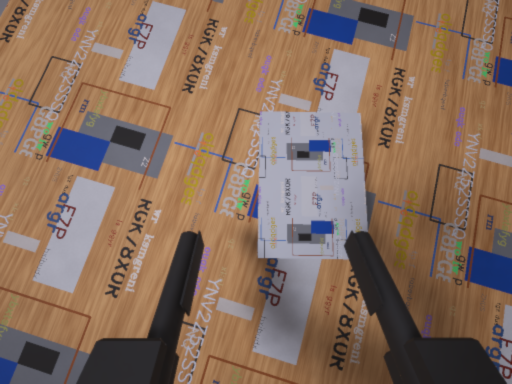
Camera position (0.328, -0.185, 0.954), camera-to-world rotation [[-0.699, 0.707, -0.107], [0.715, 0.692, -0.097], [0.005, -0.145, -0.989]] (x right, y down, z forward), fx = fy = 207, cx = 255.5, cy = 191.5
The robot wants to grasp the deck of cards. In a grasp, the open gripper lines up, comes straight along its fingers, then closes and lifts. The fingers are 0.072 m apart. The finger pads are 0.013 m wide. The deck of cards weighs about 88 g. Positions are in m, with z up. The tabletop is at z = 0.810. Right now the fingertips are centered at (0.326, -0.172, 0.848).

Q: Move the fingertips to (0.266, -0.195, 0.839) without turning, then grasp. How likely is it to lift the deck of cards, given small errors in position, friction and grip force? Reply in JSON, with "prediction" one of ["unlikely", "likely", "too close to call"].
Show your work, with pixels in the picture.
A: Open fingertips: (254, 132) and (377, 132)
Their height above the table: 0.029 m
Way in: clear.
Between the pads: nothing. They close 0.007 m to the side of it.
Answer: {"prediction": "unlikely"}

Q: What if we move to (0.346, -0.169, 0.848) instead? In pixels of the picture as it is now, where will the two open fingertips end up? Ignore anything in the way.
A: (177, 272) and (325, 272)

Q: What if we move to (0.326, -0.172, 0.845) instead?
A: (204, 237) and (344, 237)

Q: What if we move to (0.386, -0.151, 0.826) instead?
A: (159, 339) and (288, 339)

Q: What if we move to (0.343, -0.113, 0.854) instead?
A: (265, 363) and (431, 363)

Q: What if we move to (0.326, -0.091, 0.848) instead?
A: (324, 363) and (480, 363)

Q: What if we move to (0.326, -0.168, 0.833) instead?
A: (214, 241) and (341, 241)
